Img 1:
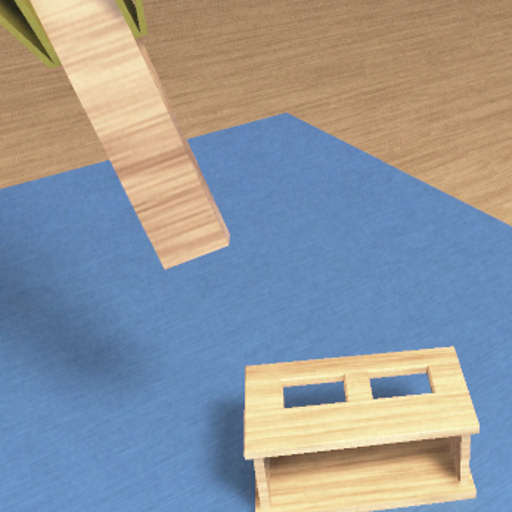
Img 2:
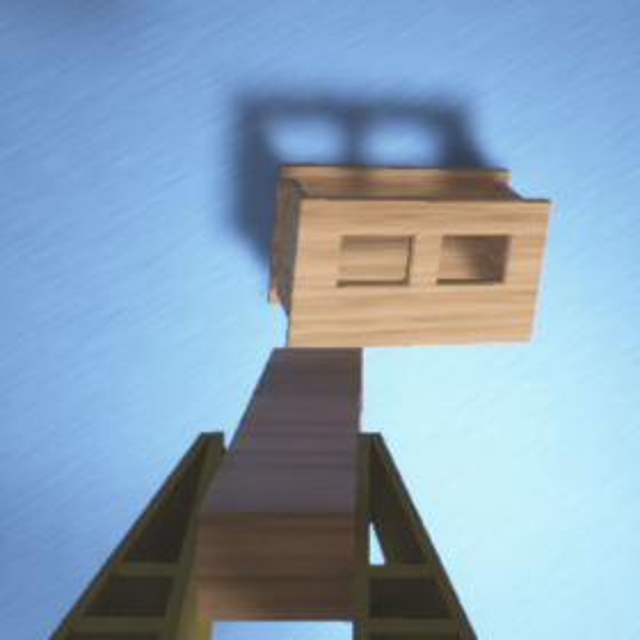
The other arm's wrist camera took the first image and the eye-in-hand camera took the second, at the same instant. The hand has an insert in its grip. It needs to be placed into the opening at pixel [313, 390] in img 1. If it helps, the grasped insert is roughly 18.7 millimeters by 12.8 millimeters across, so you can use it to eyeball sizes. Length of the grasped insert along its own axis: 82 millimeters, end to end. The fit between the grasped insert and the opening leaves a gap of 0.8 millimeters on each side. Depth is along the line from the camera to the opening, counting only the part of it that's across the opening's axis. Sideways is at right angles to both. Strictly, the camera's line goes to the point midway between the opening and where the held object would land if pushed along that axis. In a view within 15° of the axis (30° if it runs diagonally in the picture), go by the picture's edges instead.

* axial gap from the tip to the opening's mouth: 56.0 mm
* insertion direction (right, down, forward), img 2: [-0.26, -0.22, 0.94]
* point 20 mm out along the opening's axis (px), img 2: (397, 290)
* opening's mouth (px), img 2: (376, 259)
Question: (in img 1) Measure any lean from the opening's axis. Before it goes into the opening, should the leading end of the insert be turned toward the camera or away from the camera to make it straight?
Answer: away
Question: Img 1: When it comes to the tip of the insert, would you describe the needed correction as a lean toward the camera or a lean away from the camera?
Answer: Away
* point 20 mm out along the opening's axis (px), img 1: (309, 340)
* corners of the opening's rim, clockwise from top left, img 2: (342, 234), (414, 234), (408, 283), (337, 284)
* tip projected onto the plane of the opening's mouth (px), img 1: (225, 404)
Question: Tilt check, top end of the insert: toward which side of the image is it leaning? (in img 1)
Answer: Left
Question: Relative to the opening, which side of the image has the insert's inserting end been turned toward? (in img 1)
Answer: Right
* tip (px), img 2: (317, 378)
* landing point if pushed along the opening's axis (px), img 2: (272, 270)
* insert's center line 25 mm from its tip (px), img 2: (309, 416)
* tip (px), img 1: (198, 251)
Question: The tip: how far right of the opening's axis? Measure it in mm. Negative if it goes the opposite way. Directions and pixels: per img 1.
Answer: -28.5
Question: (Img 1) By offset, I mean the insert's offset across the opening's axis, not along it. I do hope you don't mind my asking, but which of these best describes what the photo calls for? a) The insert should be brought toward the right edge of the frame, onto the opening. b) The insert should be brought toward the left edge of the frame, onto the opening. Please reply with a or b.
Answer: a
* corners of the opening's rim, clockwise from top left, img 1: (282, 379), (342, 373), (346, 400), (283, 407)
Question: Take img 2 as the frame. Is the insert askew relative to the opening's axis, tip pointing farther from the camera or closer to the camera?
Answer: farther
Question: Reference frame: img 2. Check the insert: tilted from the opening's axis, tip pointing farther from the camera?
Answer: yes
